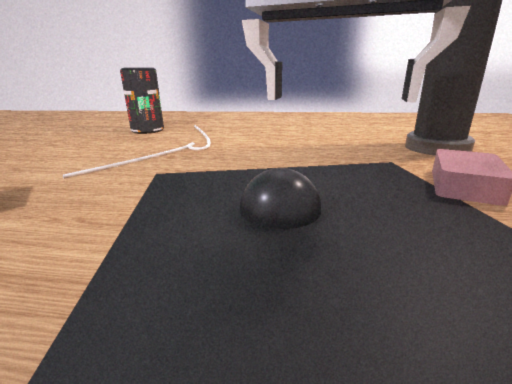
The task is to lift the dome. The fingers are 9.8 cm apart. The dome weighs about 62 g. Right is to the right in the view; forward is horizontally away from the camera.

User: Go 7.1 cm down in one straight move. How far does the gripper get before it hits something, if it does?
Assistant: About 6.0 cm
